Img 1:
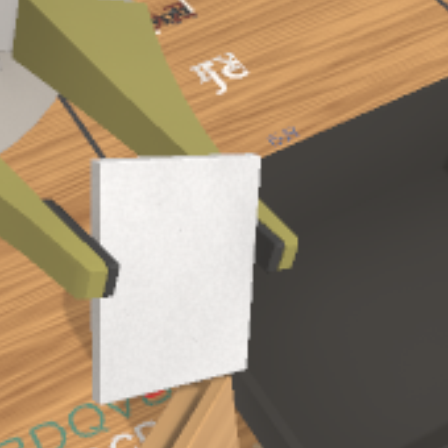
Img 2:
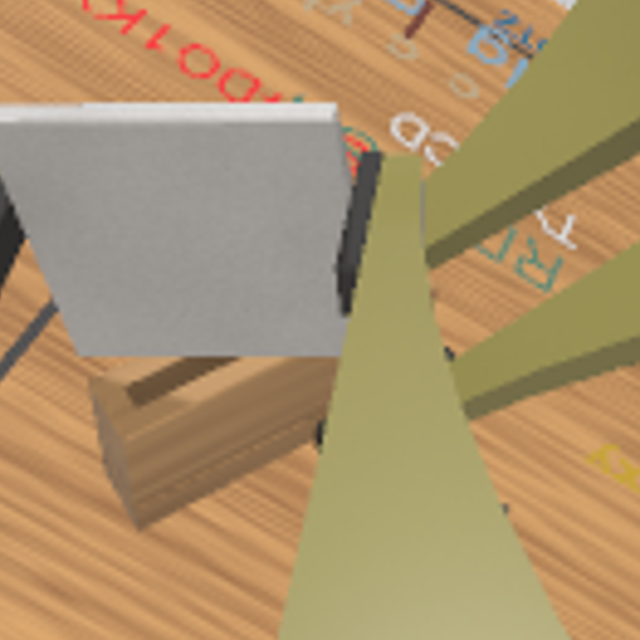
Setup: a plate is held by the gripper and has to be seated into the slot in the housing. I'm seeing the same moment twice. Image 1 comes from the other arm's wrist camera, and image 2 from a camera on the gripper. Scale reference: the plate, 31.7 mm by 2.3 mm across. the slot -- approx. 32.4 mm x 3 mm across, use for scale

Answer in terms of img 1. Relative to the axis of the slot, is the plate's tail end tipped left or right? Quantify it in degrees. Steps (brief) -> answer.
Leading end at (173, 384)
30 mm back along its center line: (179, 213)
If it were straight, that would be at (149, 214)
The difference has a component of 30.7 px right
At about 6.35 px/mm, that's 30.7 / 6.35 = 4.8 mm
Its tail end leans asin(4.8 / 30) = 9° that way, so its leading end points left
Final answer: 9° right
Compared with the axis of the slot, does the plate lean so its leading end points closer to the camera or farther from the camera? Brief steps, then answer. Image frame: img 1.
If it were straight, the plate would be seen about 65° from end-on
It's seen about 67° from end-on
Its tail end leans 67 - 65 = 2° farther from the camera, so its leading end points closer to the camera
Final answer: closer
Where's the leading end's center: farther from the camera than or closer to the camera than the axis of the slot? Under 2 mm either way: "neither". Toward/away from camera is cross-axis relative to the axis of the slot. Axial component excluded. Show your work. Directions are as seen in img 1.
Img 1: leading end at (173, 384), slot at (180, 420)
Img 2: leading end at (231, 348), slot at (268, 330)
Let g be the gap along the axis, d the offset away from img 1's camera, and s the offset to the right in img 1
s ≈ -0.2 mm
In img 1 it looks 6.4 mm out along the axis: 0.89 g + 0.45 d = 6.4
In img 2 it looks -1.7 mm out along the axis: 0.49 g - 0.64 d + 0.59 s = -1.7
Solving: g = 4.3 mm, d = 5.8 mm
Final answer: farther
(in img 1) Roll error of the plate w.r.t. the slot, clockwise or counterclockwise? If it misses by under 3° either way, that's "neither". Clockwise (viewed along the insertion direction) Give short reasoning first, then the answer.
Across its leading end, its midline runs from (96, 403) to (242, 367)
Matched to the slot, that would run from (145, 419) to (198, 354)
So it's rolled about 35° clockwise
Final answer: clockwise
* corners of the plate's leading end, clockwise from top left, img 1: (92, 400), (237, 365), (246, 369), (100, 405)
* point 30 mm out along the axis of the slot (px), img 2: (265, 177)
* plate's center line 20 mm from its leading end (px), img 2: (196, 236)
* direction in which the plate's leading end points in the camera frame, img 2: [0.00, 0.64, 0.77]
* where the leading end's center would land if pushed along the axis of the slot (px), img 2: (232, 367)
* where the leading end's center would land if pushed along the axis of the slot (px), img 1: (177, 405)
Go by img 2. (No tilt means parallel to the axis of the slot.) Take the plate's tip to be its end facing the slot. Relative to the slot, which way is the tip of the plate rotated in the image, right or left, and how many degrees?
Right, 8 degrees
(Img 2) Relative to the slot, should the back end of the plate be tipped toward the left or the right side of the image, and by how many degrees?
Toward the right side, 8 degrees
